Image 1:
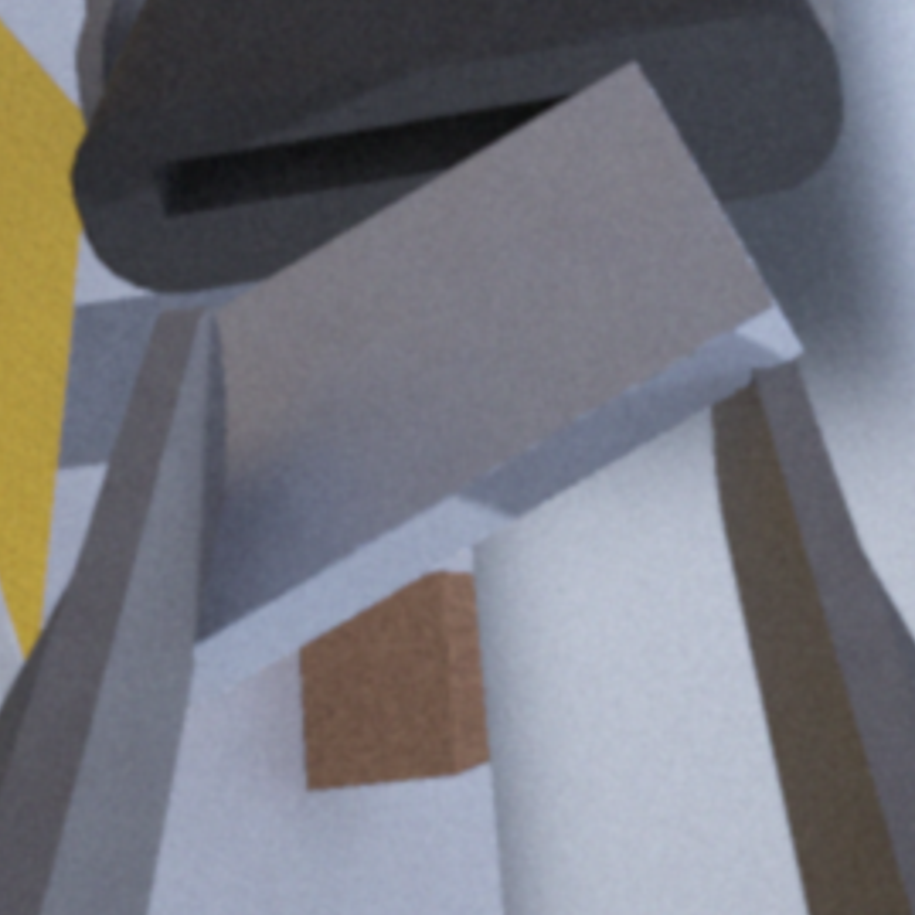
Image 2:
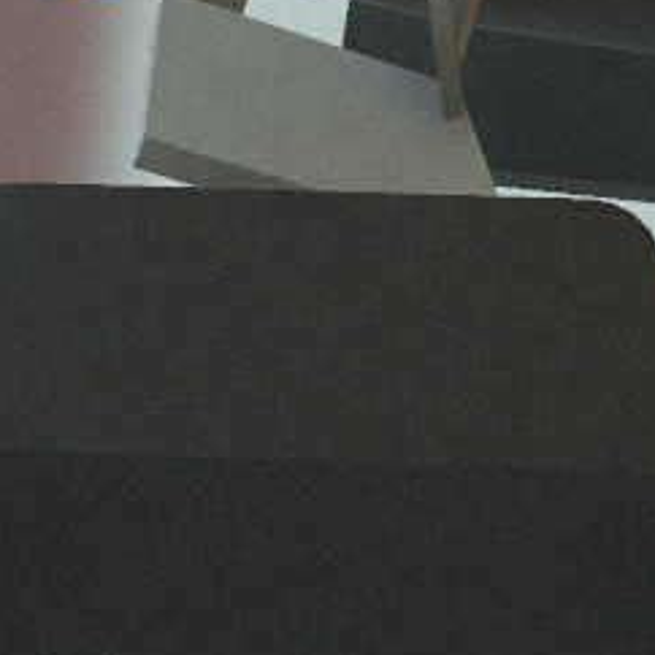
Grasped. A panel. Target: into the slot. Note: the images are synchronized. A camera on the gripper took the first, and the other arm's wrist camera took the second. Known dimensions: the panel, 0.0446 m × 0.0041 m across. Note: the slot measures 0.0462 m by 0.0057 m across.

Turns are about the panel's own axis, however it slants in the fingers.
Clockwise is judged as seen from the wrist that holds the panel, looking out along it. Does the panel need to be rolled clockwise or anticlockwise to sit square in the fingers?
clockwise

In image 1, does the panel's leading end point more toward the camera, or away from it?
away

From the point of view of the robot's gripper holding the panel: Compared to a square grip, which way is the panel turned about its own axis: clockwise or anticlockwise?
anticlockwise

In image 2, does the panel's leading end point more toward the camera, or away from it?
toward

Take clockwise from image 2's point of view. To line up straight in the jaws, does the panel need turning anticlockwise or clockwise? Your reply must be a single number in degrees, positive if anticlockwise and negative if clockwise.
30
